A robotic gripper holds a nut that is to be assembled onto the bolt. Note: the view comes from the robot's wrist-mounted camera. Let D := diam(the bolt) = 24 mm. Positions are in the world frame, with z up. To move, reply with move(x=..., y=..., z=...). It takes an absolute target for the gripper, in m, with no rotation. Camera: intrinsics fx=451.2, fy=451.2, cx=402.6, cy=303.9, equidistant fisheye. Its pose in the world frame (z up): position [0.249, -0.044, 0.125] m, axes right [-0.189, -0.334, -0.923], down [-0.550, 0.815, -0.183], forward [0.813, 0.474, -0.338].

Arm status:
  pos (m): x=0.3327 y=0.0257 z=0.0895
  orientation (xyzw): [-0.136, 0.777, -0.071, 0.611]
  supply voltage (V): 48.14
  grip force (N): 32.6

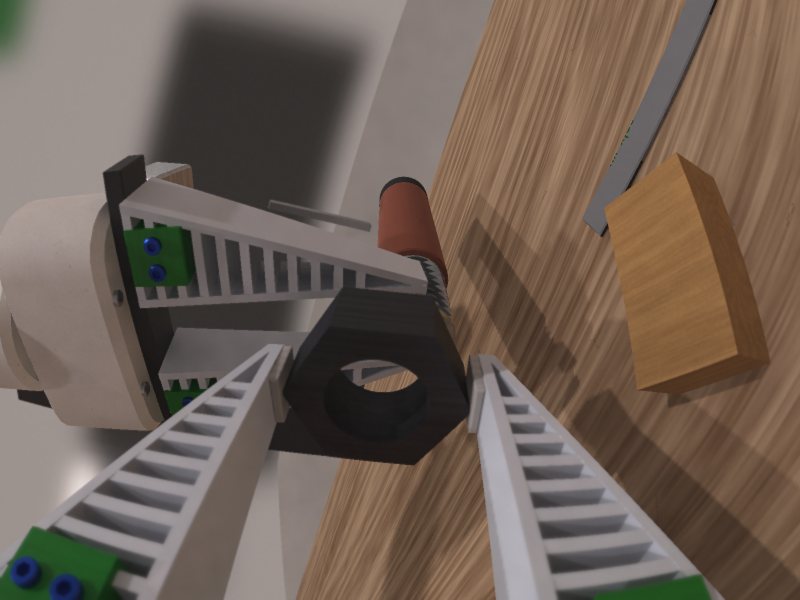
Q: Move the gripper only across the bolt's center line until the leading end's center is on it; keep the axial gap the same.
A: move(x=0.3307, y=0.0273, z=0.0777)
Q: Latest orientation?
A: [-0.136, 0.777, -0.071, 0.611]
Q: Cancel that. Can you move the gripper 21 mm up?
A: move(x=0.3327, y=0.0257, z=0.1105)
